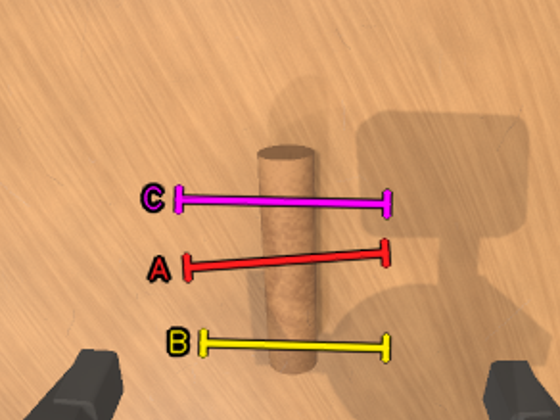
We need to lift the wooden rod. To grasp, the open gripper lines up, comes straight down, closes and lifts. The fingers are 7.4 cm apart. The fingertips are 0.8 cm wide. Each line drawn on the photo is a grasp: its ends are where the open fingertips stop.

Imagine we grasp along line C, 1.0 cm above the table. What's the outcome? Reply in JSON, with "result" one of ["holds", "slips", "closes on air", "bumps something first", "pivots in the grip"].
{"result": "holds"}
